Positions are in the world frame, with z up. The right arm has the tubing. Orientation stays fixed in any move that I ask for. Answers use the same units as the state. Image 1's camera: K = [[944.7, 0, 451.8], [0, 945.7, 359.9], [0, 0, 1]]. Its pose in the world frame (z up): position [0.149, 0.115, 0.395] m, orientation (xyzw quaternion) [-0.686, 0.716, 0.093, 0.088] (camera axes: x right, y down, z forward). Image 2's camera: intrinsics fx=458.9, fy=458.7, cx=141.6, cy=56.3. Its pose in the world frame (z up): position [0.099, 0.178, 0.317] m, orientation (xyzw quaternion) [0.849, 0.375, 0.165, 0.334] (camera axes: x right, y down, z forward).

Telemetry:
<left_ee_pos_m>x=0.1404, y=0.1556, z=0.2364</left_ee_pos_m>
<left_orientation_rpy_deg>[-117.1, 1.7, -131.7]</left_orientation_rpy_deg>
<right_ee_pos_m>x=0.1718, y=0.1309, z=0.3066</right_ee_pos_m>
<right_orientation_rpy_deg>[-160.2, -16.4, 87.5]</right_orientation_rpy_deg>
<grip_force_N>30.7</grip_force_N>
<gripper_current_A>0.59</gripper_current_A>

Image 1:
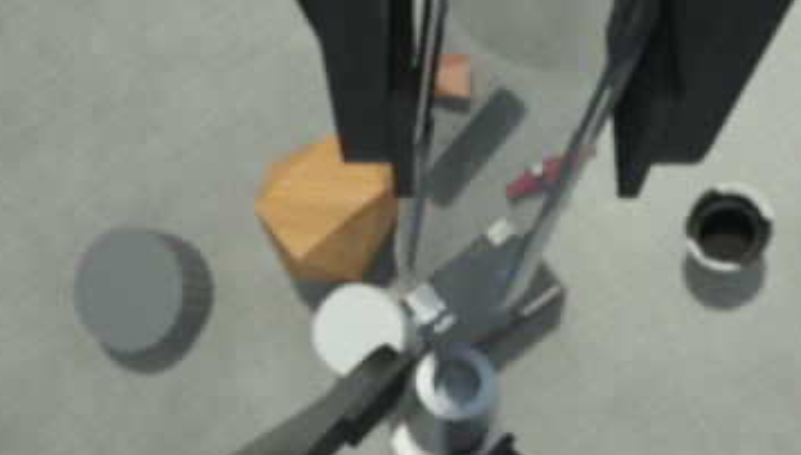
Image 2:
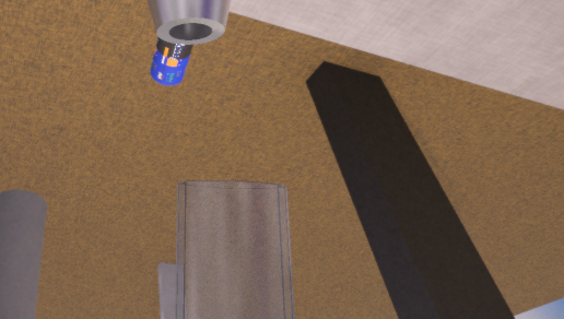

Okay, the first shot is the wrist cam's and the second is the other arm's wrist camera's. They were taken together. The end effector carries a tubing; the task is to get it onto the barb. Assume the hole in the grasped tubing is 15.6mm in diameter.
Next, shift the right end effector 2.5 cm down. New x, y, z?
x=0.1718, y=0.1309, z=0.2816
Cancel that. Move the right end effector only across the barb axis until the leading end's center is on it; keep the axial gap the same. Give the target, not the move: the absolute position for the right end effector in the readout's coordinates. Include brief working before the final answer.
Now at x=0.1718, y=0.1309, z=0.3066
Move by x=-0.0092, y=-0.0008, z=0.0029
x: 0.1718 - 0.0092 = 0.1626
y: 0.1309 - 0.0008 = 0.1301
z: 0.3066 + 0.0029 = 0.3095
Final answer: x=0.1626, y=0.1301, z=0.3095
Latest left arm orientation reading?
[-117.1, 1.7, -131.7]
